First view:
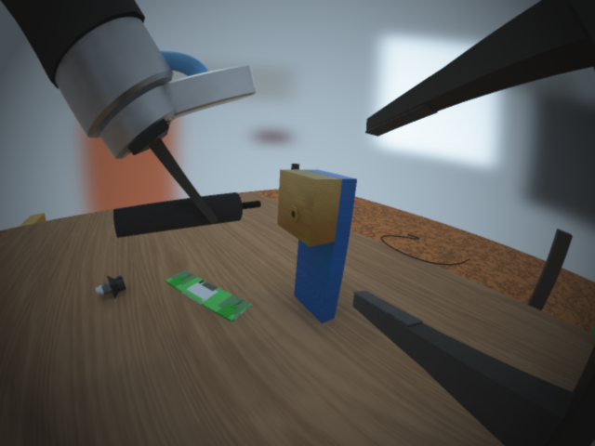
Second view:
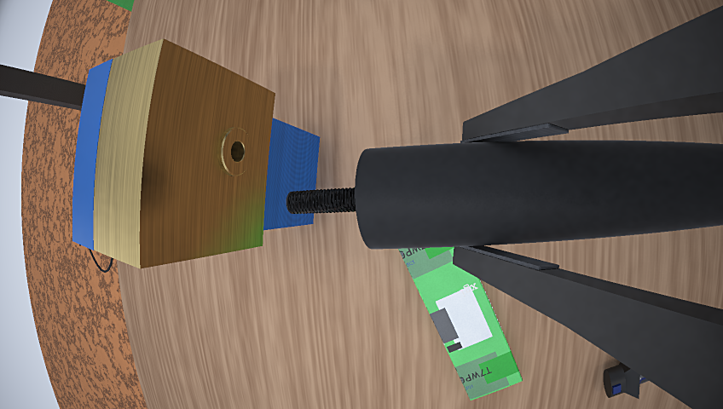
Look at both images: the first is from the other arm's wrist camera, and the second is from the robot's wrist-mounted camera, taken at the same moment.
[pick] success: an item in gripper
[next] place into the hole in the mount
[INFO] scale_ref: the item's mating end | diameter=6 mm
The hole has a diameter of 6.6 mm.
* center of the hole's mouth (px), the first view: [293, 214]
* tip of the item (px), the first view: [259, 203]
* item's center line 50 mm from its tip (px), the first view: [202, 210]
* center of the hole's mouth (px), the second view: [238, 151]
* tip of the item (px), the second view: [291, 202]
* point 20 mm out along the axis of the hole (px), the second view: [292, 152]
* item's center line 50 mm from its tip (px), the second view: [496, 193]
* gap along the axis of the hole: 26 mm
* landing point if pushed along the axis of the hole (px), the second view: [218, 195]
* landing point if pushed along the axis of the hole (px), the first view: [285, 201]
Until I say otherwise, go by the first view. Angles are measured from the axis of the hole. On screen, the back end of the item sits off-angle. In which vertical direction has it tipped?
Down
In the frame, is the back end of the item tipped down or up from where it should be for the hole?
down
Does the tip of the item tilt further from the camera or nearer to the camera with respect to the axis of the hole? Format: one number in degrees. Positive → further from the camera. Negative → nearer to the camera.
7
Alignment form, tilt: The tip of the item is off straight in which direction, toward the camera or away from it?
The tip is off straight by 7° away from the camera.
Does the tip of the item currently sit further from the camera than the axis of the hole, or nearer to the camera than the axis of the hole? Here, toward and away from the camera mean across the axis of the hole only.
further
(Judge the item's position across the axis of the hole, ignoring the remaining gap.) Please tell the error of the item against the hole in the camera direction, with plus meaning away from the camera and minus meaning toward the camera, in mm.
+11 mm
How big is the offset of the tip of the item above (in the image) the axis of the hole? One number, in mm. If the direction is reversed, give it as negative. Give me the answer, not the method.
12
